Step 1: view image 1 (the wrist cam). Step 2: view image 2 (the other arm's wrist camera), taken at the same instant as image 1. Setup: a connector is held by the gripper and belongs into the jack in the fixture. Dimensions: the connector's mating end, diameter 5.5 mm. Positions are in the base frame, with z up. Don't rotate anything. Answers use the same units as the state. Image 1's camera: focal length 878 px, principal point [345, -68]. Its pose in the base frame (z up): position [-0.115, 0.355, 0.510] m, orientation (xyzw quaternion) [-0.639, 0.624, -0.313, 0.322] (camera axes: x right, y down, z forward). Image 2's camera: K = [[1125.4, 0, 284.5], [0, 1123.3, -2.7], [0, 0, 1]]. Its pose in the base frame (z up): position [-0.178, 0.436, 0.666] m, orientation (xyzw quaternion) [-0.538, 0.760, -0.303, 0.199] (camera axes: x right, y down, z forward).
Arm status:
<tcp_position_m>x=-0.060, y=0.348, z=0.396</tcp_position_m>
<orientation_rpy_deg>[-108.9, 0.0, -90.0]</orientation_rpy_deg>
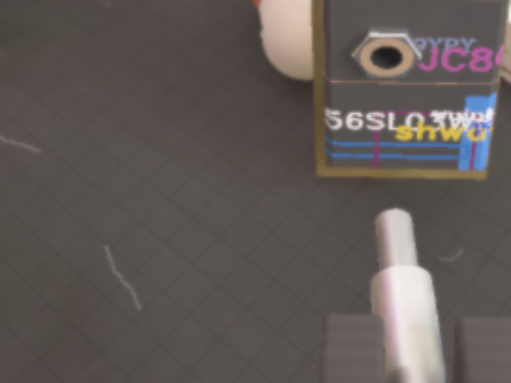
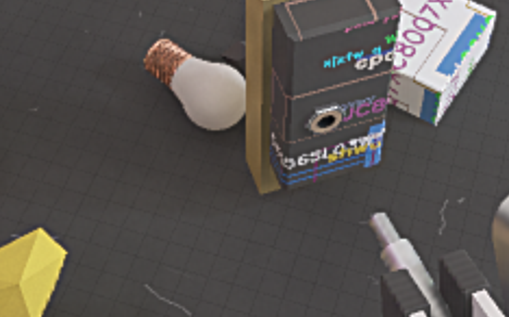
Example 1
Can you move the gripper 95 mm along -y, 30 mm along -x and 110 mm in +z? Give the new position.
x=-0.090, y=0.253, z=0.506
